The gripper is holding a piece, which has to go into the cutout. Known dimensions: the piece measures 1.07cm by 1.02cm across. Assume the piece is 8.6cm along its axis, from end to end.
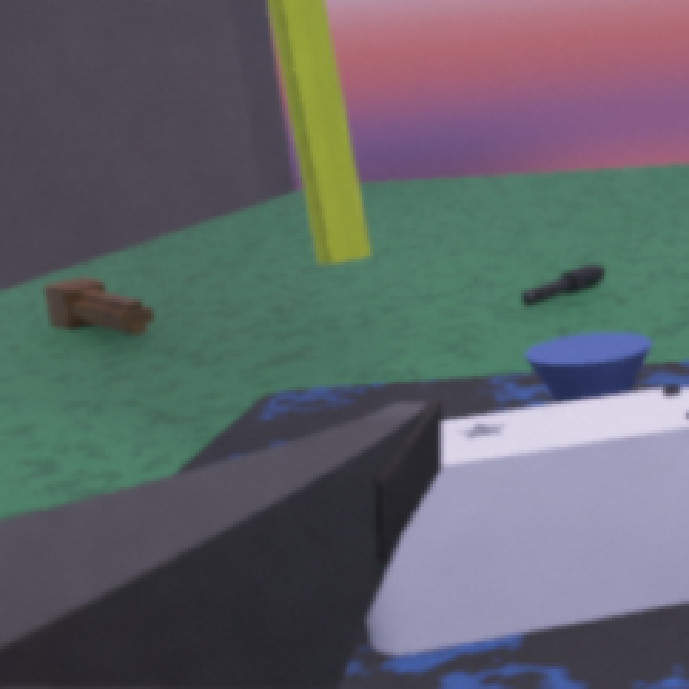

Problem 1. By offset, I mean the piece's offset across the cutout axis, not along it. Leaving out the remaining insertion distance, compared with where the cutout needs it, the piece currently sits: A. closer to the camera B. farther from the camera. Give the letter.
B
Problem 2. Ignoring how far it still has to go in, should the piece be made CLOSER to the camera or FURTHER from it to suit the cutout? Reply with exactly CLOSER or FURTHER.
CLOSER
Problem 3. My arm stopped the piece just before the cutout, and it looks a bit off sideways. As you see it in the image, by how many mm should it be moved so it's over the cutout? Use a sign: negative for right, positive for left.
-22.4 mm
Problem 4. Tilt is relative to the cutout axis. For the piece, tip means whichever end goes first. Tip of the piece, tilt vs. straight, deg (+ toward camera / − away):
6°
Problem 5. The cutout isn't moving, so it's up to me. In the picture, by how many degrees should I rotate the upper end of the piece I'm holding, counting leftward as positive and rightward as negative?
-3°
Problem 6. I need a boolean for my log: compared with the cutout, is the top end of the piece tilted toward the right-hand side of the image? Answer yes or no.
no
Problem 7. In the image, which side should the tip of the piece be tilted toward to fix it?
Left
